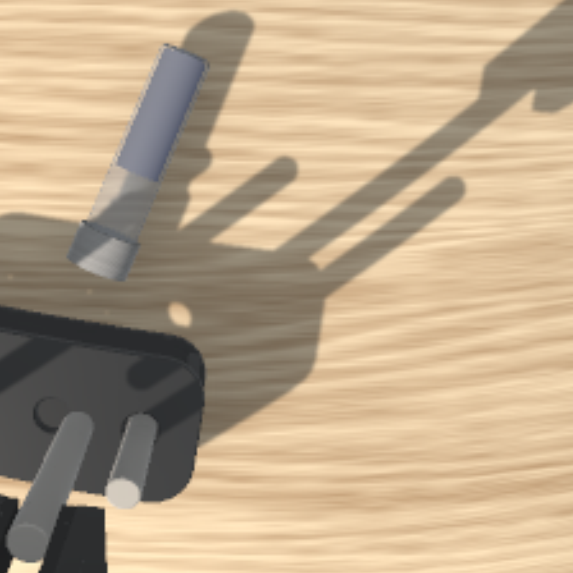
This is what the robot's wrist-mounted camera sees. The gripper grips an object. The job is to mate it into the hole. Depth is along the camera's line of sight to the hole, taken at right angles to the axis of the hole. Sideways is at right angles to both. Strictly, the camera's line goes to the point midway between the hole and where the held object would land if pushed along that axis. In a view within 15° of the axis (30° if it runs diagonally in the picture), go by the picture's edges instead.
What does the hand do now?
Shift the object 6.0 mm left and 4.9 mm farther from the camera. Then slide it straight in.

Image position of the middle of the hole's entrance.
[52, 415]

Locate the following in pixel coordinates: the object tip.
[78, 425]

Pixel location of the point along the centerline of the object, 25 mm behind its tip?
[63, 460]

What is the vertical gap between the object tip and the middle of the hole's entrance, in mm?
11.4

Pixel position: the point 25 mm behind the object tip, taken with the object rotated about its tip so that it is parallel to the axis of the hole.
[59, 462]

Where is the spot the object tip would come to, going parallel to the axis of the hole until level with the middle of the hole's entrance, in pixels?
[85, 411]

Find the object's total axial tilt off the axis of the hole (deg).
2

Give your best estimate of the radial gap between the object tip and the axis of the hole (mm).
7.7
